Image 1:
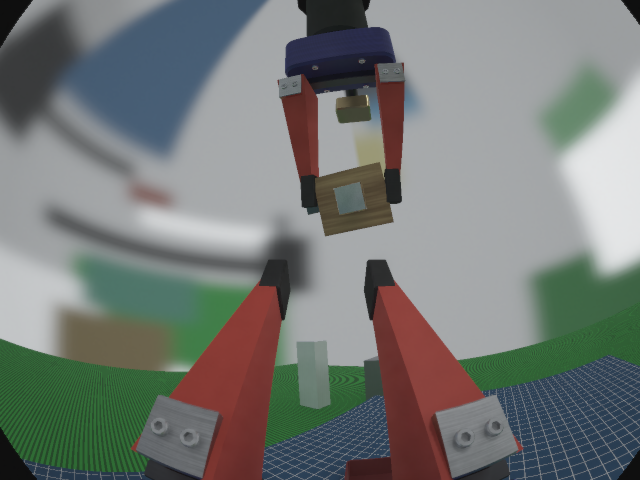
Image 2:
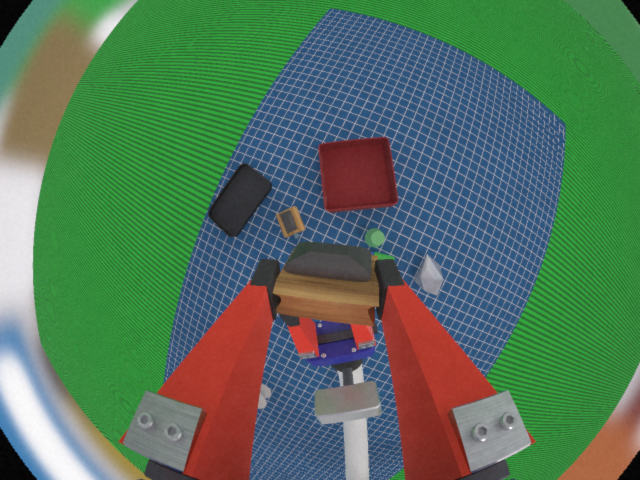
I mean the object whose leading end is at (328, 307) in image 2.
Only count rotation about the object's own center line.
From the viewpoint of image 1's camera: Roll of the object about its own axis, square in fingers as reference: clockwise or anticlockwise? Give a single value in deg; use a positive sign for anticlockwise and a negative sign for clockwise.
9
